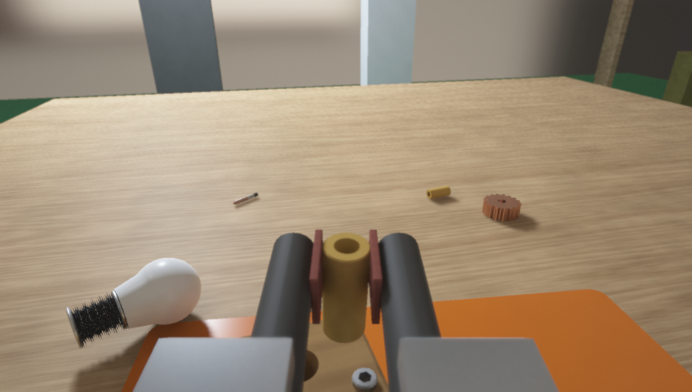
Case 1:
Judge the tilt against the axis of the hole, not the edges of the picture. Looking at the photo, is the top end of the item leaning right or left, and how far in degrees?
Right, 1.7°
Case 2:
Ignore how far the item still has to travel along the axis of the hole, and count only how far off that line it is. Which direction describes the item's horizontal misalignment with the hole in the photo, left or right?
Right
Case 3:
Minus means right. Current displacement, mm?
-12 mm
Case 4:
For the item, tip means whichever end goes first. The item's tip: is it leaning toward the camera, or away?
away
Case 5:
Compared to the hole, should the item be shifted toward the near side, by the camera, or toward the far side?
Toward the near side, 2 mm.
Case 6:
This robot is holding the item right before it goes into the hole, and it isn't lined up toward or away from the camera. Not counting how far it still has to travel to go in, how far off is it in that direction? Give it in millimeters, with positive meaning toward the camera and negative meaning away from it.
-2 mm
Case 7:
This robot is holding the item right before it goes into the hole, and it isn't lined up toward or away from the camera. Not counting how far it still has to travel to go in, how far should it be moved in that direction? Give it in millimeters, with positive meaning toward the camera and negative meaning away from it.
+2 mm
